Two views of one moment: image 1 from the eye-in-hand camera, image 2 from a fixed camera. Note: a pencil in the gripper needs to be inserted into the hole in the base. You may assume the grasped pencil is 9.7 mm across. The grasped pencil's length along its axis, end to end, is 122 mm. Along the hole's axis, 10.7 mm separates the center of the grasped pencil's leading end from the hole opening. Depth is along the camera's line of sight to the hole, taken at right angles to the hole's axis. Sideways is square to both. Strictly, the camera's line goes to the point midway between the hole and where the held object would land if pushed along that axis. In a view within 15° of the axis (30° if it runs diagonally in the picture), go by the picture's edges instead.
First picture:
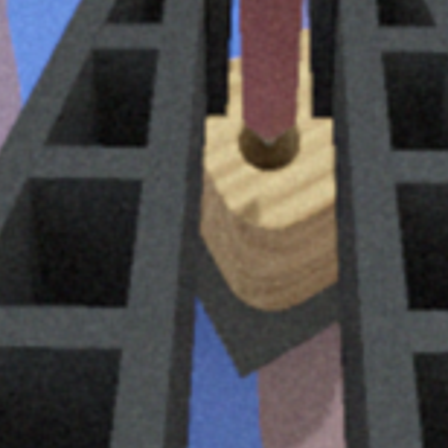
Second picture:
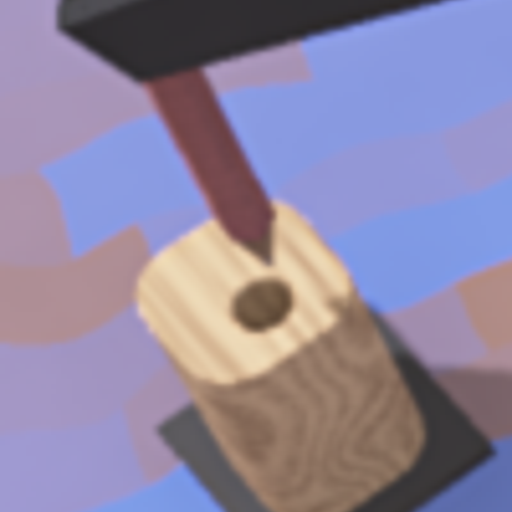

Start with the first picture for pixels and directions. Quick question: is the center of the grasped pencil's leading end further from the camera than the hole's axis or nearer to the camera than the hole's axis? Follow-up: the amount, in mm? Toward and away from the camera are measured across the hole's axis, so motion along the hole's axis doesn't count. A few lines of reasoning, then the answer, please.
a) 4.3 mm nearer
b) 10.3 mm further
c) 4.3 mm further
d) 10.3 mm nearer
The first picture: leading end at (269, 141), hole at (269, 140)
The second picture: leading end at (270, 265), hole at (263, 304)
Let g be the gap along the axis, d the offset away from the first picture's camera, and s the offset to the right in the first picture
s ≈ 0.0 mm
In the first picture it looks -0.1 mm out along the axis: 0.36 g + 0.93 d = -0.1
In the second picture it looks 5.3 mm out along the axis: 0.6 g + 0.28 d + 0.75 s = 5.3
Solving: g = 10.8 mm, d = -4.3 mm
Final answer: a
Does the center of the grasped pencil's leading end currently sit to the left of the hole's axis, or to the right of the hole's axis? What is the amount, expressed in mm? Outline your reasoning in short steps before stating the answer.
Leading end at (269, 141), hole at (269, 140)
Gap along the axis ≈ 10.7 mm
Pushed straight in, it lands at (269, 165)
Its miss has a component of 0.2 px to the right
Scale that way ≈ 5.89 px/mm
Offset = 0.2 / 5.89 = 0.0 mm
Final answer: 0.0 mm
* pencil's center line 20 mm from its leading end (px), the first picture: (269, 92)
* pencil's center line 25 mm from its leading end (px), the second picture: (226, 180)
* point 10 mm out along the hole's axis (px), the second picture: (246, 272)
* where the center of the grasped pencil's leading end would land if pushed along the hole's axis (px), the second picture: (288, 299)
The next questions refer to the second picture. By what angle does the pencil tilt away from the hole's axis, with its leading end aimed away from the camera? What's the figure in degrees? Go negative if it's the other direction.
0
